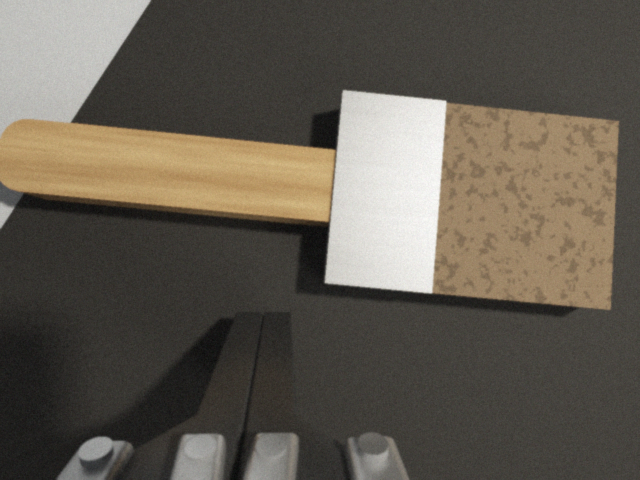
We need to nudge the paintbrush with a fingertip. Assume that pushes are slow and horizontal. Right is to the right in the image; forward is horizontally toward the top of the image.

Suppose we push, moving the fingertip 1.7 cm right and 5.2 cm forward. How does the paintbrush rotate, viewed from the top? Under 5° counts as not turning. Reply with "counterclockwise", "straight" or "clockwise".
clockwise

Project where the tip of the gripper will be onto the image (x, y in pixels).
(330, 153)

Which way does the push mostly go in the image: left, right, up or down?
up

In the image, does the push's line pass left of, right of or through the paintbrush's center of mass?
Left of it
